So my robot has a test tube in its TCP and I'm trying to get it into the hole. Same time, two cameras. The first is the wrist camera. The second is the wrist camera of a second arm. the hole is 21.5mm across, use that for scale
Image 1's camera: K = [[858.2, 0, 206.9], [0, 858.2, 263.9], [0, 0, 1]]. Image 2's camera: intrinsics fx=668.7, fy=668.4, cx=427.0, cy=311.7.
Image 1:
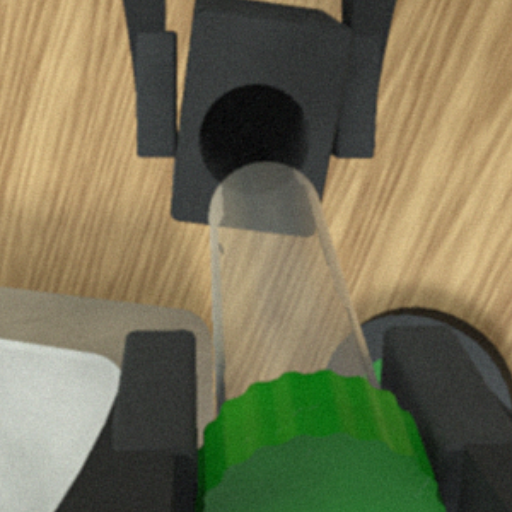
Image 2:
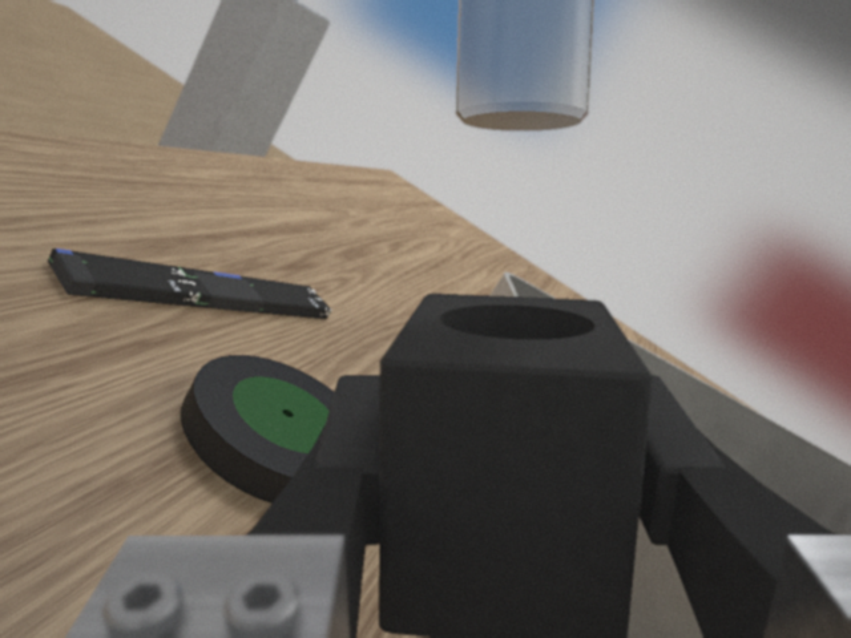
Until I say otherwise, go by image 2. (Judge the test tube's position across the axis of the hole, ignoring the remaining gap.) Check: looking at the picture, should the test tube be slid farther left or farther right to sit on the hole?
Farther right
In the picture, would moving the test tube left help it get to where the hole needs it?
No
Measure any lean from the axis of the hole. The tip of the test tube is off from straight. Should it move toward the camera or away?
away
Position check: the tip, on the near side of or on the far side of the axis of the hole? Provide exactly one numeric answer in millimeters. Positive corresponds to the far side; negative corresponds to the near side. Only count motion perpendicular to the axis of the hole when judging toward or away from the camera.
5
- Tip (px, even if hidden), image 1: (264, 212)
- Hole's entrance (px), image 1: (254, 140)
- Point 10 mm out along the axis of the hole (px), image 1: (258, 153)
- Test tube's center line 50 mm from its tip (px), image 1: (296, 392)
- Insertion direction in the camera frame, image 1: [-0.02, -0.37, 0.93]
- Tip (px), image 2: (521, 122)
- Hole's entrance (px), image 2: (516, 320)
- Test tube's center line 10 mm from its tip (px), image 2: (523, 47)
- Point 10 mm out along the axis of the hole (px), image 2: (519, 248)
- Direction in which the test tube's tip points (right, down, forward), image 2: [-0.02, 0.99, 0.11]
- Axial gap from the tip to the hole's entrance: 27 mm
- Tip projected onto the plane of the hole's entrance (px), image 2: (512, 311)
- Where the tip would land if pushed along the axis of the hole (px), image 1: (253, 168)
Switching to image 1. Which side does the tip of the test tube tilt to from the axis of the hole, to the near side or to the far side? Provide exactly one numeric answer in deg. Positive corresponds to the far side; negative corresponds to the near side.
-5
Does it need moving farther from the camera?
No.
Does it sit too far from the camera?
Yes.
